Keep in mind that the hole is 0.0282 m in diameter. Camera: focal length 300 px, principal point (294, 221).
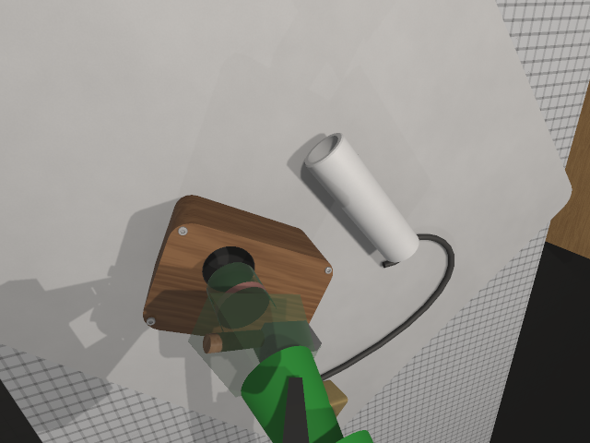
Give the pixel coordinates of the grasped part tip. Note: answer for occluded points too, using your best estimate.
(230, 281)
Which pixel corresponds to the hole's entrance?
(229, 269)
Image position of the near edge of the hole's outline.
(225, 247)
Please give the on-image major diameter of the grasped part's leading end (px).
49 px
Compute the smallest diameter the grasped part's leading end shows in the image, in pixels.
33 px
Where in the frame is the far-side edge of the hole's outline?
(233, 290)
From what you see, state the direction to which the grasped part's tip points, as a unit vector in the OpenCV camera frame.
[-0.48, -0.50, 0.72]
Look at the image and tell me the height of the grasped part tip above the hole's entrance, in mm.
11.8 mm
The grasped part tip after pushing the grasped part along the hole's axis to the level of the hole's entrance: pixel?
(228, 270)
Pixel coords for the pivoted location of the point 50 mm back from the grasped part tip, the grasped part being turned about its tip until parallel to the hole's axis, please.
(244, 352)
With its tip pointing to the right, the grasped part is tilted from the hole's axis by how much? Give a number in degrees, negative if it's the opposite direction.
-11
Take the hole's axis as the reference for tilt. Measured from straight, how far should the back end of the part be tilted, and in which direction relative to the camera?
13°, toward the camera
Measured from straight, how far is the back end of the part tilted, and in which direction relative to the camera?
13°, away from the camera
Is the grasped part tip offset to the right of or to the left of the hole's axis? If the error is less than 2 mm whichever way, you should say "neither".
neither
